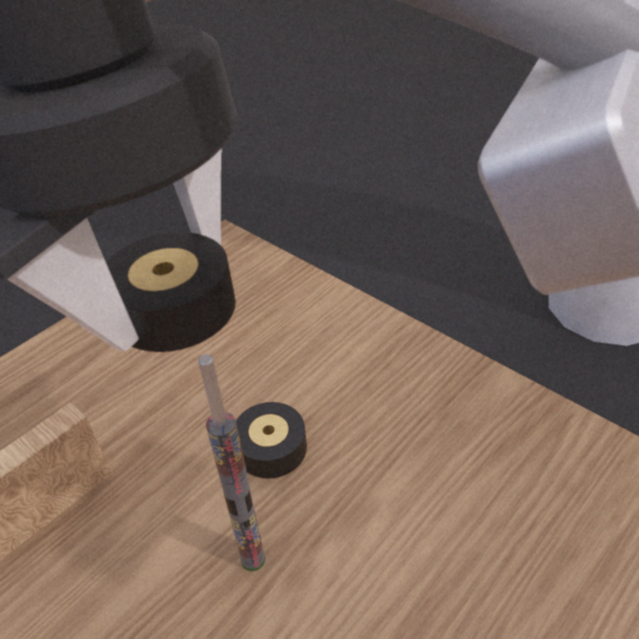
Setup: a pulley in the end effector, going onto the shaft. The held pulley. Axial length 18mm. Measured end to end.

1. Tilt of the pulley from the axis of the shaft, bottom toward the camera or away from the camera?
Toward
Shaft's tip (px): [205, 358]
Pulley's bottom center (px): [175, 311]
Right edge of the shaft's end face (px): [211, 357]
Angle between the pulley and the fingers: 7.7°
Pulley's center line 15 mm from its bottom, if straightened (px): [165, 276]
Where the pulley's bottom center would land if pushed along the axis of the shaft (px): [188, 360]
